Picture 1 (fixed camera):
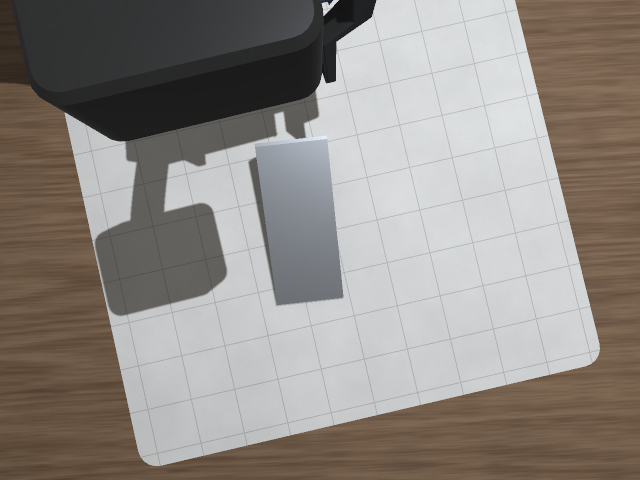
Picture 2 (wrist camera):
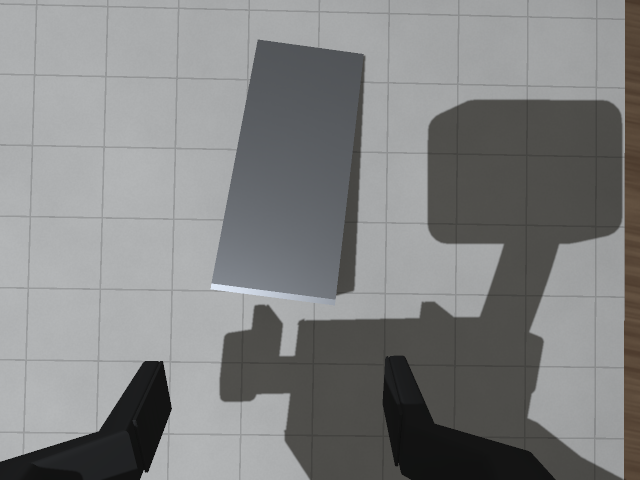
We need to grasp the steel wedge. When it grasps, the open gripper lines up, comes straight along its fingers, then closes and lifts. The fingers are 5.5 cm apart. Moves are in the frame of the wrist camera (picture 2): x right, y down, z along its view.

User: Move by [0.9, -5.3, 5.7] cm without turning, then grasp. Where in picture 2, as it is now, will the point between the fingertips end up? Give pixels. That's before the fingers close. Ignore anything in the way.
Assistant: [313, 196]

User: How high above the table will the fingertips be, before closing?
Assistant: 0.9 cm

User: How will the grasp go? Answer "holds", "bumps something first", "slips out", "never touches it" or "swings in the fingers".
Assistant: bumps something first

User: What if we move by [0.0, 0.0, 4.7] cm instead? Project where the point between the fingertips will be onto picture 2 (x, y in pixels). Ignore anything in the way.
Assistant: [288, 341]

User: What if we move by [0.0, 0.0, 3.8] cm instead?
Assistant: [287, 347]
